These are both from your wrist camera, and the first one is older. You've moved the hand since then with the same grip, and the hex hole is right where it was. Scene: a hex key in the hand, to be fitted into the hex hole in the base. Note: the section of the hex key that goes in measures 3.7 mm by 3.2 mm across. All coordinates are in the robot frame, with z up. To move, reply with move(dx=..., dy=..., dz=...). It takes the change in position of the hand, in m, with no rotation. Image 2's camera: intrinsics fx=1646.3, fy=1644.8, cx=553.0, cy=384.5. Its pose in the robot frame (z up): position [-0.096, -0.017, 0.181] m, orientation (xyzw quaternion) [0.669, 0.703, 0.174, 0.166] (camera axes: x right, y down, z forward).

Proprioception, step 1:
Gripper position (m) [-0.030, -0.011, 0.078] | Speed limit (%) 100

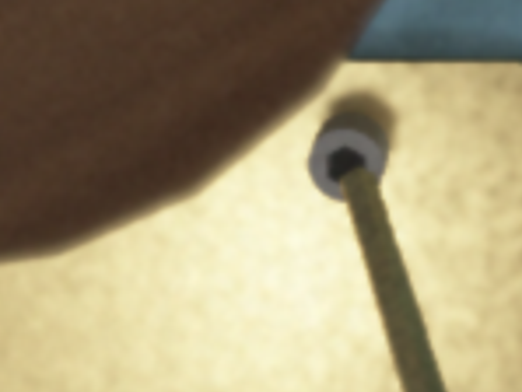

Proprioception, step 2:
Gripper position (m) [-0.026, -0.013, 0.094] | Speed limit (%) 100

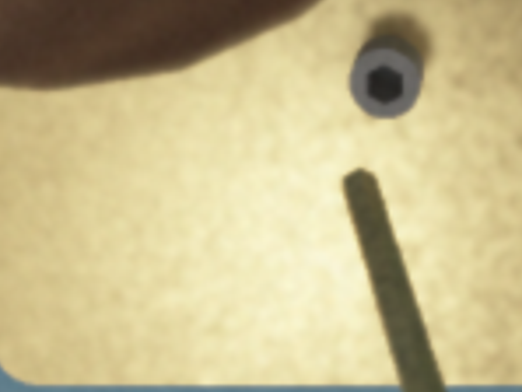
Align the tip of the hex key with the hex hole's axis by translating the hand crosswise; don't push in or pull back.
move(dx=-0.001, dy=0.000, dz=0.000)
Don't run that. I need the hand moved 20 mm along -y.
move(dx=0.000, dy=-0.020, dz=0.000)
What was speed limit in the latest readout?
100%
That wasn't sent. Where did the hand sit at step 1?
[-0.030, -0.011, 0.078]
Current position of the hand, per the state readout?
[-0.026, -0.013, 0.094]
